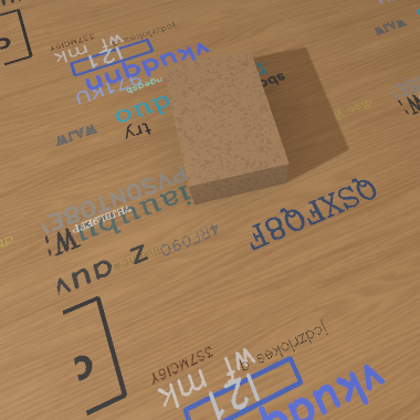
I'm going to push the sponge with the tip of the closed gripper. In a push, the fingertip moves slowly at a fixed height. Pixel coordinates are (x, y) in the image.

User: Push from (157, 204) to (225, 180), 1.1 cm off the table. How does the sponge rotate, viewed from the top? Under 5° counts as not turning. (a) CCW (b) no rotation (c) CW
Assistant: a
